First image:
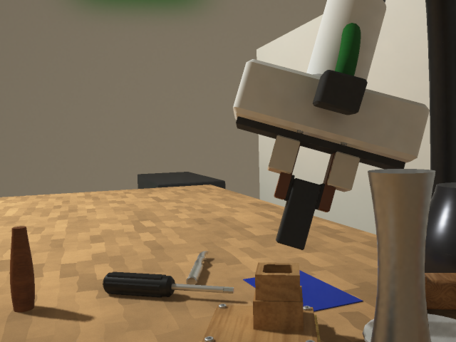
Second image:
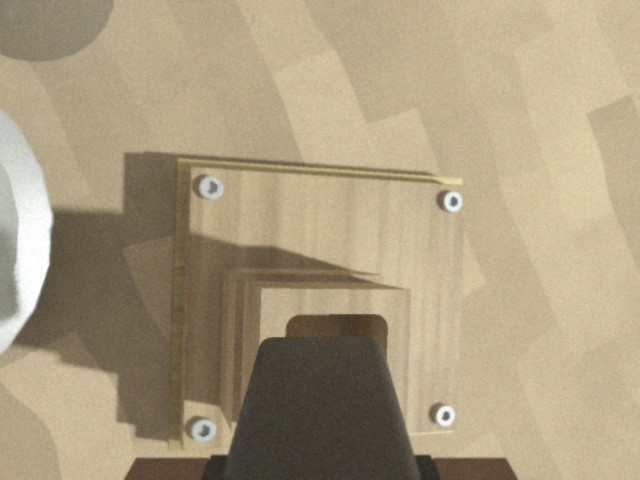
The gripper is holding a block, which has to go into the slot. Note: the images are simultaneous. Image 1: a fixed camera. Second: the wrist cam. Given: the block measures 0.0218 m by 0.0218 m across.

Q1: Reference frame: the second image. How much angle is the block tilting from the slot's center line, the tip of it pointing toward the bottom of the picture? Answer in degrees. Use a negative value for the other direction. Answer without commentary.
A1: -10
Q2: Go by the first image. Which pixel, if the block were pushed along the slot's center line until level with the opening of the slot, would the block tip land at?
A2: (289, 268)
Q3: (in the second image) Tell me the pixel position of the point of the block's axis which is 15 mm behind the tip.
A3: (320, 435)
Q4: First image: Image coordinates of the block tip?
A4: (289, 245)
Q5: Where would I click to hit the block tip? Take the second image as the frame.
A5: (320, 393)
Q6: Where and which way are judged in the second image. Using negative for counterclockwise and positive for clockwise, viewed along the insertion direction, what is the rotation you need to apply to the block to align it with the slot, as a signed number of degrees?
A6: +3°
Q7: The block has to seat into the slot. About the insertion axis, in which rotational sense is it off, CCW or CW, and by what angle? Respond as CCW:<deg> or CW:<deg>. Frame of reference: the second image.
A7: CCW:3
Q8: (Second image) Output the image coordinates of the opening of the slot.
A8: (336, 368)
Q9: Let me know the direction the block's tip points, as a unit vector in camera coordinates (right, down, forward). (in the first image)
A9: [-0.28, 0.96, -0.07]
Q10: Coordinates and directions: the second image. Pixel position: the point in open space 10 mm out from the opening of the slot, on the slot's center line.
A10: (352, 379)
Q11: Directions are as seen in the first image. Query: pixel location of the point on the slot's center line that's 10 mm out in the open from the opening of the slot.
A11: (277, 256)
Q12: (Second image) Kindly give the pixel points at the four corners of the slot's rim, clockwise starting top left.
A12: (285, 314), (388, 313), (384, 419), (282, 425)
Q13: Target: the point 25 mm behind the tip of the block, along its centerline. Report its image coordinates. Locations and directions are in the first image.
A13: (297, 215)
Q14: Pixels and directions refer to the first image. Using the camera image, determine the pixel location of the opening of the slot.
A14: (277, 268)
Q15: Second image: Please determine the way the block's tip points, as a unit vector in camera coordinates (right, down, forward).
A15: [0.00, -0.19, 0.98]
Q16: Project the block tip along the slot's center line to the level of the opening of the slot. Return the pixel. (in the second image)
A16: (294, 370)
